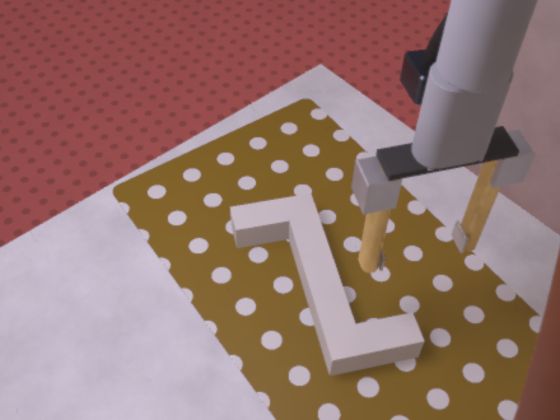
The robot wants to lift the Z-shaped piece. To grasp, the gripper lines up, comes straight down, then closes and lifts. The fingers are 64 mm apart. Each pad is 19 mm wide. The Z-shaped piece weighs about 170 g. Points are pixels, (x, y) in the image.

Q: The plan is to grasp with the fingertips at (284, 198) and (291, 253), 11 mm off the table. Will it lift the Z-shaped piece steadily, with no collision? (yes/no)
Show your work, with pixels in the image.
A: Way in: a finger hits the Z-shaped piece at (308, 243).
Answer: no
